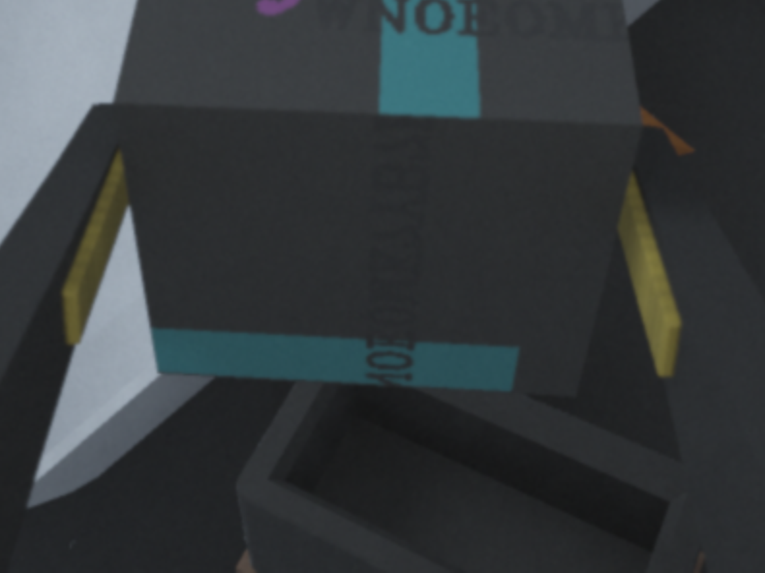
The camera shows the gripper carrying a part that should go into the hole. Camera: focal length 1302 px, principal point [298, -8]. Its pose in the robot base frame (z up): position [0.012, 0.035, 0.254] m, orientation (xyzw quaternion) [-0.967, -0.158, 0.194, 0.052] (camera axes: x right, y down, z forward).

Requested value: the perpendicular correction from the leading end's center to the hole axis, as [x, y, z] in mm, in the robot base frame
[16.3, 3.5, -3.0]
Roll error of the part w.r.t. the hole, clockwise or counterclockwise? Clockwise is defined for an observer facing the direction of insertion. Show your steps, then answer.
Across its leading end, its midline runs from [170, 297] to [568, 317]
Matched to the hole, that would run from [198, 231] to [555, 393]
So it's rolled about 25° counterclockwise
Answer: counterclockwise
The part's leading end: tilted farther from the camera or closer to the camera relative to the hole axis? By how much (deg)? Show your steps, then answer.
If it were straight, the part would be seen about 34° from end-on
It's seen about 34° from end-on
Its rear end leans 34 - 34 = 0°
Answer: 0 degrees
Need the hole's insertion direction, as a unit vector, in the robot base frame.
[0.00, -0.66, -0.75]
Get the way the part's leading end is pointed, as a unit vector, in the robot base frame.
[-0.04, -0.66, -0.75]
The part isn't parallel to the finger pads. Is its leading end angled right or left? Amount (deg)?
0 degrees
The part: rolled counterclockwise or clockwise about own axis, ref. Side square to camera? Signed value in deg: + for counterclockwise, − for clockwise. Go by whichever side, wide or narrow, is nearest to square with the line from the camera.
0
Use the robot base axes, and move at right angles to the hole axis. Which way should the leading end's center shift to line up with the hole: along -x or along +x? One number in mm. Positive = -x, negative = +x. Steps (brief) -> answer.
Move right ≈ 16.8 mm, along [0.91, 0.31, -0.27]
Move farther from the camera ≈ -2.4 mm, along [-0.40, 0.69, -0.60]
x: 16.8 × 0.91 + -2.4 × -0.4 = 16.2 mm
Answer: -16.2
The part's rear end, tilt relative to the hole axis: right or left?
right
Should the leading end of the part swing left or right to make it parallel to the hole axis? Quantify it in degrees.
2 degrees right
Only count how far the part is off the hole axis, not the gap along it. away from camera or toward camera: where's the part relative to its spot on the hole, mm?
away from camera, 2.4 mm
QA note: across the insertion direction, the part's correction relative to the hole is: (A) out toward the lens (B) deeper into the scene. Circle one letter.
A
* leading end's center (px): [367, 307]
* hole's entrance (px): [474, 485]
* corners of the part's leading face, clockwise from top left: [181, 228], [561, 246], [575, 396], [157, 373]
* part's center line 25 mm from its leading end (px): [371, 198]
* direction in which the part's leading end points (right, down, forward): [0.02, 0.73, 0.68]
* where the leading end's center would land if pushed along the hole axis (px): [372, 466]
